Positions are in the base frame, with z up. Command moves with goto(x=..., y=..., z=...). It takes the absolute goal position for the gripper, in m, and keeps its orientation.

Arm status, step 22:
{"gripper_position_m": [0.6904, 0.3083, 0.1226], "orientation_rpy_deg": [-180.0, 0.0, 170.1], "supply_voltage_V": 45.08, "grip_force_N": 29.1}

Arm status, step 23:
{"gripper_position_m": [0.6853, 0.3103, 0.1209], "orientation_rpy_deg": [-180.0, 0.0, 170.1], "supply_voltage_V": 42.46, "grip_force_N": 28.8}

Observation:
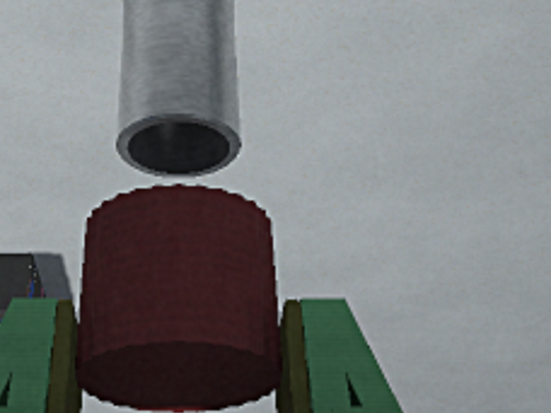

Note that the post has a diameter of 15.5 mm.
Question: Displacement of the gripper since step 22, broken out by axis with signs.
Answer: [-0.0051, 0.0020, -0.0017]
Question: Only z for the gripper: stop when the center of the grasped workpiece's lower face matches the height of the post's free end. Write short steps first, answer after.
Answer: Now at [0.6853, 0.3103, 0.1209]
Move by [0.0000, 0.0000, -0.0093]
x: 0.6853 + 0.0000 = 0.6853
y: 0.3103 + 0.0000 = 0.3103
z: 0.1209 - 0.0093 = 0.1116
Answer: goto(x=0.6853, y=0.3103, z=0.1116)
